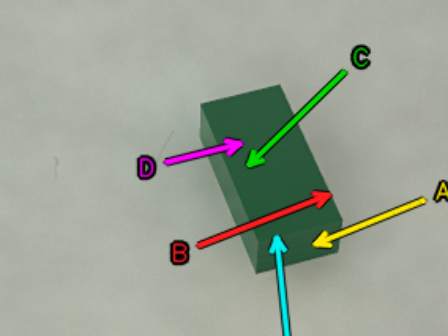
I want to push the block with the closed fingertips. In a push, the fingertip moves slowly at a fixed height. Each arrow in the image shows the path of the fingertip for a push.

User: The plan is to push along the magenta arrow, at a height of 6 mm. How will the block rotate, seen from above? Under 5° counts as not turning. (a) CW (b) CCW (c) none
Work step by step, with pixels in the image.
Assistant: The push goes from [166, 162] to [239, 143].
In the image, it goes mostly right.
The center of mass is at [268, 177]. Projected to the push's height, it's at [267, 183].
The push's line passes above the center of mass.
Pushing right, above the center of mass, turns it clockwise.
Answer: a
